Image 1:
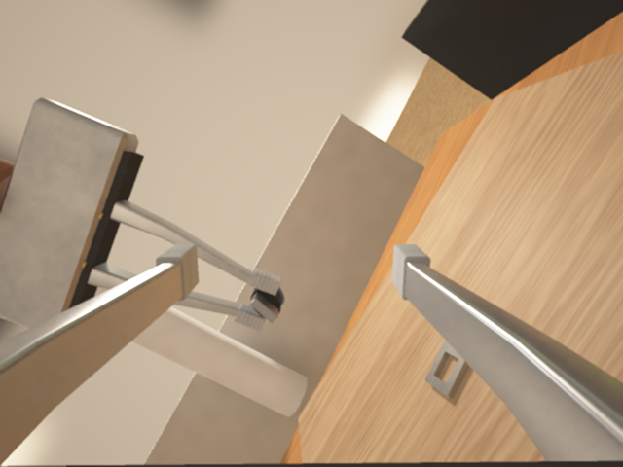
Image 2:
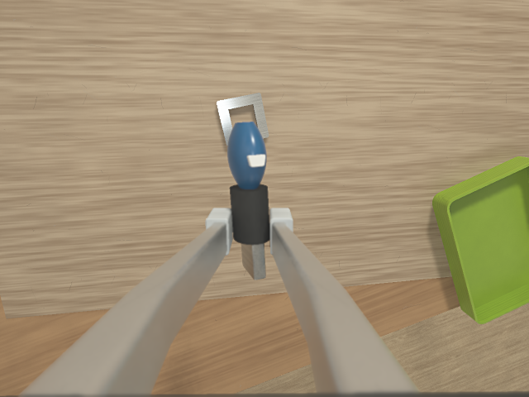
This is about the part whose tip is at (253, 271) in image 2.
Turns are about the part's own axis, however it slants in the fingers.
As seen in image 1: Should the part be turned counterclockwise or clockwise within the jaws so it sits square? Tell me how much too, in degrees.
19.6° counterclockwise

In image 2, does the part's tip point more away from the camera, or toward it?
Away

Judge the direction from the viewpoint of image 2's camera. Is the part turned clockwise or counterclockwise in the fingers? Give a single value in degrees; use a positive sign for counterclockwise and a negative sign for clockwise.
19.6
